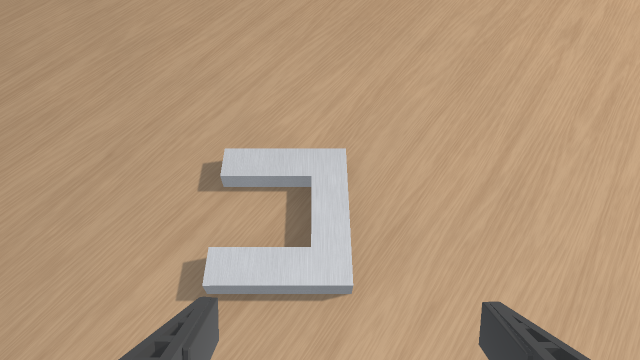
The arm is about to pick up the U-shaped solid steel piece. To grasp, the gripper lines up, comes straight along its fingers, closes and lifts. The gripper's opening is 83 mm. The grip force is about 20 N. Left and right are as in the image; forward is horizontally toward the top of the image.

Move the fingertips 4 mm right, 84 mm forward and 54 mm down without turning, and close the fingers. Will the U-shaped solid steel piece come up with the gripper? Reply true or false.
false

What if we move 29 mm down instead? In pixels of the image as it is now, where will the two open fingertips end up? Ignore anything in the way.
[233, 343] and [455, 346]

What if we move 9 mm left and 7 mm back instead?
[187, 339] and [455, 344]
